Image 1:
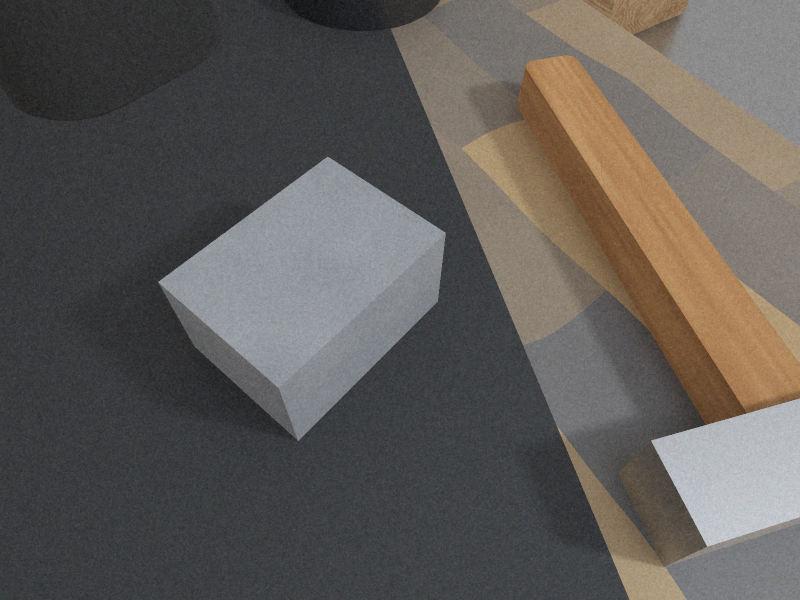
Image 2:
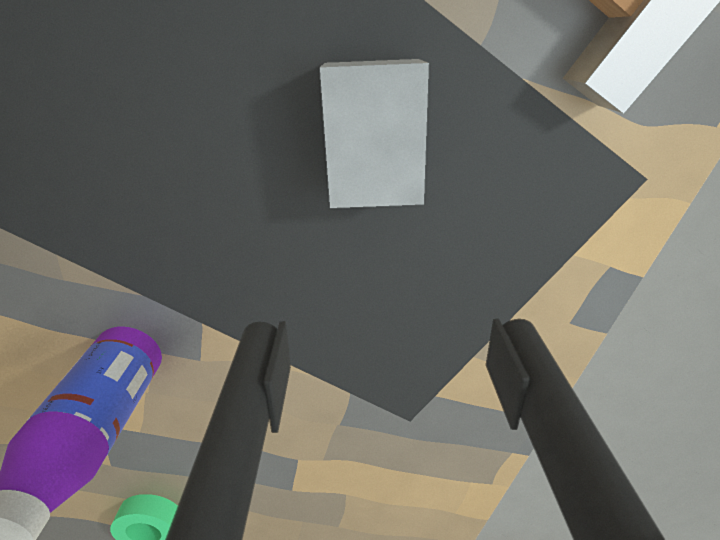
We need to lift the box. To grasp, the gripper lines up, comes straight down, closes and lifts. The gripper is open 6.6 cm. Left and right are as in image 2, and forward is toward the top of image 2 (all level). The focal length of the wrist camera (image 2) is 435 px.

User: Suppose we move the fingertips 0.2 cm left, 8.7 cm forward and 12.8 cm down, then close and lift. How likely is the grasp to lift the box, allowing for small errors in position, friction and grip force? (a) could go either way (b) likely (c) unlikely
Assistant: c
